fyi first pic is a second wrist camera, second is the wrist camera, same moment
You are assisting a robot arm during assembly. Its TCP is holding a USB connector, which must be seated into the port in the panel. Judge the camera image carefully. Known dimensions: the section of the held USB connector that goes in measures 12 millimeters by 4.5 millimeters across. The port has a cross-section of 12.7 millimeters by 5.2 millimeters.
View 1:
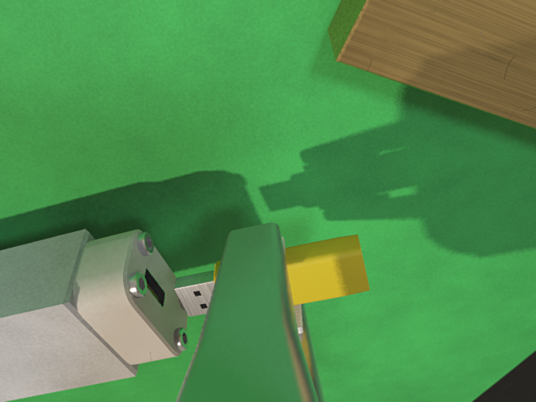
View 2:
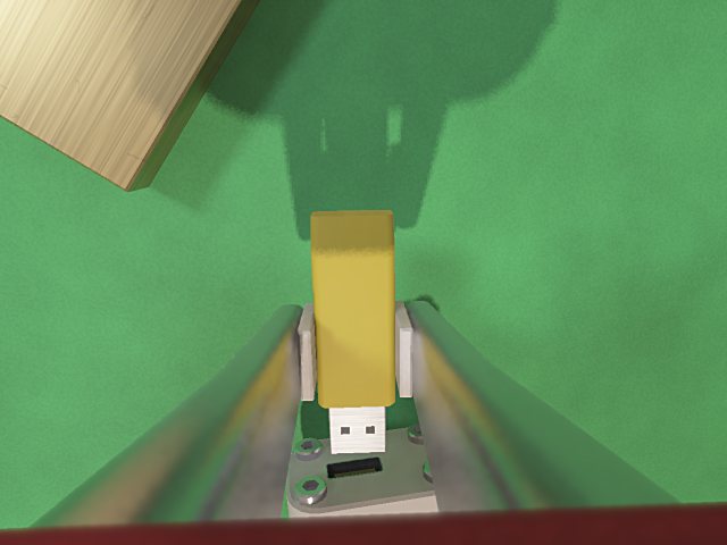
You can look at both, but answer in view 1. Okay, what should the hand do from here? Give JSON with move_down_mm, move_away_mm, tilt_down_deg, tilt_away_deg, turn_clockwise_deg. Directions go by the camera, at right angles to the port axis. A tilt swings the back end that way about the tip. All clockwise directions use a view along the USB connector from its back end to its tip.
{"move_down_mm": -4.3, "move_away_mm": 2.6, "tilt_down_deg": -1, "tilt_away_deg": -1, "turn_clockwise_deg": -7}

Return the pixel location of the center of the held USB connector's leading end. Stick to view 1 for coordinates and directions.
(182,297)

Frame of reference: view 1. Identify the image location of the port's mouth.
(154,288)

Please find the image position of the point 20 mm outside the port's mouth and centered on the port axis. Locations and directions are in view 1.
(218,273)

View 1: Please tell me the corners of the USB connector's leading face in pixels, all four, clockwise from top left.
(175,277), (190,305), (188,317), (173,289)

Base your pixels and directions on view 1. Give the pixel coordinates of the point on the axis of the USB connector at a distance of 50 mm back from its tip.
(357,263)

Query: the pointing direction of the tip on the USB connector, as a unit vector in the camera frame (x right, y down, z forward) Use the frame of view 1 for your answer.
[-0.97, 0.21, 0.16]

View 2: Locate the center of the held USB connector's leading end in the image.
(358,447)

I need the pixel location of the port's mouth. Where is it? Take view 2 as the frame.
(354,467)

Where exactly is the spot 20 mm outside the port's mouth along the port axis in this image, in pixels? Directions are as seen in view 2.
(348,391)

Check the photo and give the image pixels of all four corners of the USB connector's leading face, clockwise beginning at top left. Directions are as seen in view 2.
(331,442), (384,440), (386,452), (330,454)

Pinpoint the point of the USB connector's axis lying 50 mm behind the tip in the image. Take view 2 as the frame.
(352,221)

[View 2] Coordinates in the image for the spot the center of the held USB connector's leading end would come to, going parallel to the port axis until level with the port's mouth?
(360,481)

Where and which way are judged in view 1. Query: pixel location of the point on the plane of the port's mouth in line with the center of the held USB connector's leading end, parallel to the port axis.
(153,303)

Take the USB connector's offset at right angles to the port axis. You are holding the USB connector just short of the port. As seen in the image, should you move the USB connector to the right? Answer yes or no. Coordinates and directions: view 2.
No
